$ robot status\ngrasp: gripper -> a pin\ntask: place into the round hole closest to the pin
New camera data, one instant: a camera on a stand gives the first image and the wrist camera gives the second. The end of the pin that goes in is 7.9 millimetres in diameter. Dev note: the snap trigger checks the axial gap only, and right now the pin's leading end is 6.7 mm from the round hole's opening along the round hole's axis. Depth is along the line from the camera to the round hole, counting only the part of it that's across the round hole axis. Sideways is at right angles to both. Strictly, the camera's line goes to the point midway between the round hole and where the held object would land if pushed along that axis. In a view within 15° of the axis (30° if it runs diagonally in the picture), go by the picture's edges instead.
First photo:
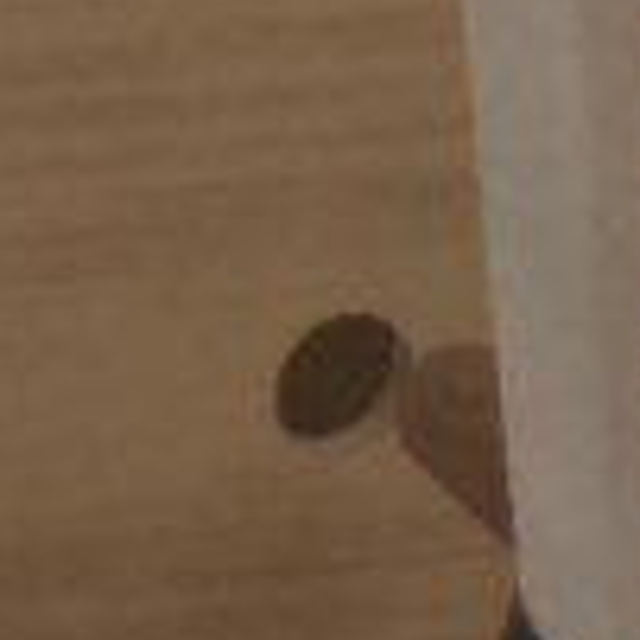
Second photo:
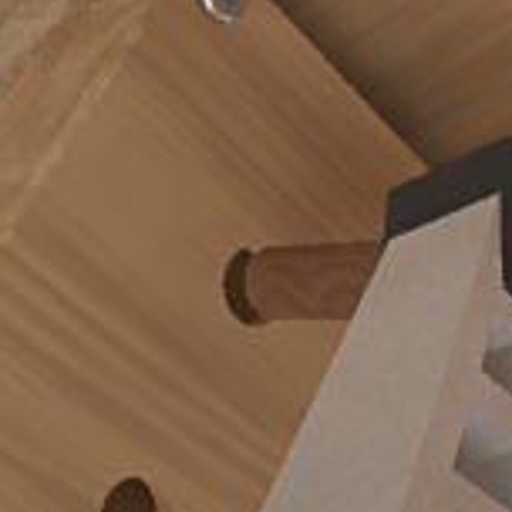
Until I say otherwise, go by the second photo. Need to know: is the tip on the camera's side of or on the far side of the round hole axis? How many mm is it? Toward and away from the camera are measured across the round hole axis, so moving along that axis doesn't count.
3.7 mm to the camera's side
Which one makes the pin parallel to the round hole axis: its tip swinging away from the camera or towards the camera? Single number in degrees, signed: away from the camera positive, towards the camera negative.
0
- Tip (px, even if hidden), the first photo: [451, 400]
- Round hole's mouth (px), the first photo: [345, 386]
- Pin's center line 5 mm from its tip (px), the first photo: [492, 438]
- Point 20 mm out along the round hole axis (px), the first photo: [509, 540]
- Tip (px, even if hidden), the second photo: [269, 282]
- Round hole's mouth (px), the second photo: [255, 286]
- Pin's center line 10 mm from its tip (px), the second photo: [334, 281]
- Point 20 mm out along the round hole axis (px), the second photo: [383, 284]
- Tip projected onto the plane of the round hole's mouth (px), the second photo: [229, 283]
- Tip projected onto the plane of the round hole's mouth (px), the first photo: [397, 352]
